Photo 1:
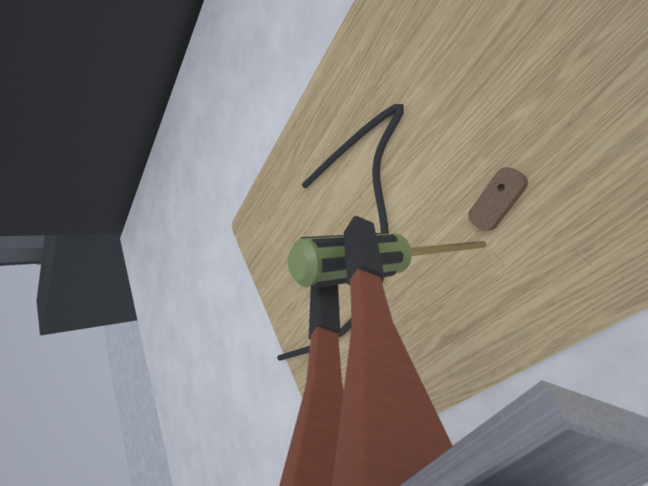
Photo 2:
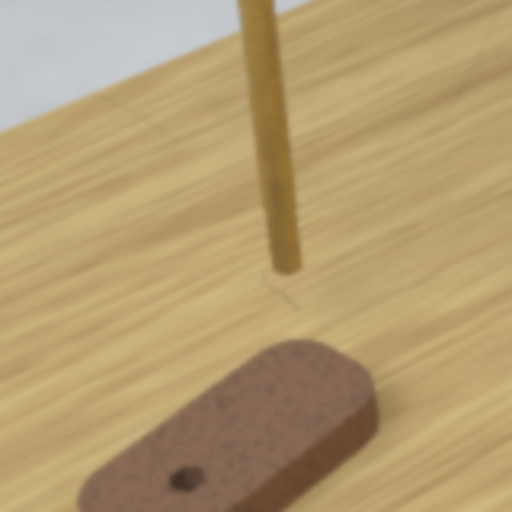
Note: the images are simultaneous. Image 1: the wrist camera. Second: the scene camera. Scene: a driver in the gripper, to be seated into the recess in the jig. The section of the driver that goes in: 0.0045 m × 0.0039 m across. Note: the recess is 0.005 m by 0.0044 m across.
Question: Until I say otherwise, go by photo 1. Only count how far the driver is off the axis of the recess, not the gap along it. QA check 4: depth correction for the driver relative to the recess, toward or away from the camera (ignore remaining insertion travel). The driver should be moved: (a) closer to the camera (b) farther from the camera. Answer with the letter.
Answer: a

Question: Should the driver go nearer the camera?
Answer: Yes

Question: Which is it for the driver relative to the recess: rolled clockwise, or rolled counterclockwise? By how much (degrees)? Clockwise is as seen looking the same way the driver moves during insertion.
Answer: Unclear from this view: somewhere between 9° clockwise and 20° counterclockwise. I'd look again from closer, or from another side.

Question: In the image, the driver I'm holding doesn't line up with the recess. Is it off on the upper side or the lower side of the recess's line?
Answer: lower

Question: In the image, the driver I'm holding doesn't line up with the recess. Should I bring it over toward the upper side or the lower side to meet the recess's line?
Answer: upper

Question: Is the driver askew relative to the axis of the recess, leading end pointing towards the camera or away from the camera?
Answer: Towards

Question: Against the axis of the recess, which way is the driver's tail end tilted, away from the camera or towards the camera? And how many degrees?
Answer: Away, 3°

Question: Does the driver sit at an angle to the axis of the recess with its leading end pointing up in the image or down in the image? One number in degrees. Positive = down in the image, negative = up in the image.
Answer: -1

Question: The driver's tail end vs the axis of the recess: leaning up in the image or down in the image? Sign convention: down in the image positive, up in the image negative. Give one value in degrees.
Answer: +1

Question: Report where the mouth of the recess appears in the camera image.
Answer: [500, 187]

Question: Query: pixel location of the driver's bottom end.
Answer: [483, 244]

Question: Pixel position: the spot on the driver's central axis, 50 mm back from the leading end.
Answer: [433, 249]

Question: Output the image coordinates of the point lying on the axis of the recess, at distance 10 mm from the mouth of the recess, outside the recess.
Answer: [493, 186]

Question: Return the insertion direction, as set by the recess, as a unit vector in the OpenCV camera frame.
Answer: [0.75, -0.03, 0.67]

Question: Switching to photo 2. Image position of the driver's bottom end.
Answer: [287, 267]

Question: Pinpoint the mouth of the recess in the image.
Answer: [187, 479]

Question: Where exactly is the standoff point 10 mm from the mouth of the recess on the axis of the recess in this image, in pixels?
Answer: [171, 419]

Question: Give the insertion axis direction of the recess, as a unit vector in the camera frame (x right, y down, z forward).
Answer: [0.05, 0.70, 0.71]

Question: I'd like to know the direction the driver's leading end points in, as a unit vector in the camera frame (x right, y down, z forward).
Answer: [-0.01, 0.72, 0.70]

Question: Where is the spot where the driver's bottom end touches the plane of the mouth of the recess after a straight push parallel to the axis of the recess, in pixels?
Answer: [293, 298]

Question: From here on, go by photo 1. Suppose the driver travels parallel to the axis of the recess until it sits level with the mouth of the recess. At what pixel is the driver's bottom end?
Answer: [487, 243]

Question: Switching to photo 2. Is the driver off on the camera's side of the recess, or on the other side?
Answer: the other side
